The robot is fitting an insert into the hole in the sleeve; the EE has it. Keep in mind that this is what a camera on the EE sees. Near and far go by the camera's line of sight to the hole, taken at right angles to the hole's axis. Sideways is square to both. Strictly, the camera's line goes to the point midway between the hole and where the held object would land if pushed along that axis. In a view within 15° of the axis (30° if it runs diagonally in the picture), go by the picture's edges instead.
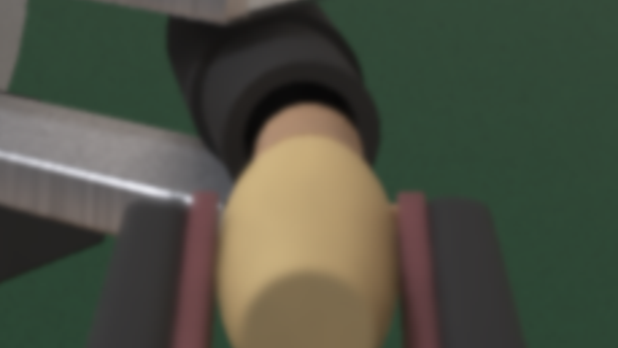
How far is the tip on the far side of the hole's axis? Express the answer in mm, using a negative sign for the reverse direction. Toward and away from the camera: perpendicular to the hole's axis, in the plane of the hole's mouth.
0.6

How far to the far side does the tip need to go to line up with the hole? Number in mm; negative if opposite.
-0.6

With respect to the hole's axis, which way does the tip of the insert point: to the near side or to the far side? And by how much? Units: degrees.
far side, 11°

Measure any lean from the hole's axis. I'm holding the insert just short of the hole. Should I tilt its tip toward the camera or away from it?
Toward the camera.

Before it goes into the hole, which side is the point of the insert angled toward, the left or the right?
It's angled toward the right.
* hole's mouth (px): [301, 137]
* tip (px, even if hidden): [309, 157]
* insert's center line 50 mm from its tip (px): [308, 254]
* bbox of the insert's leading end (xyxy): [259, 107, 359, 206]
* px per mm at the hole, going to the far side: 8.5
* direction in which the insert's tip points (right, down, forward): [-0.06, -0.08, 0.99]
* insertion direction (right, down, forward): [-0.22, -0.21, 0.95]
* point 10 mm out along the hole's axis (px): [316, 163]
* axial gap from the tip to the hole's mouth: 5.4 mm
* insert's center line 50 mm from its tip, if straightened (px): [404, 325]
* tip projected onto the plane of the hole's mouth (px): [301, 143]
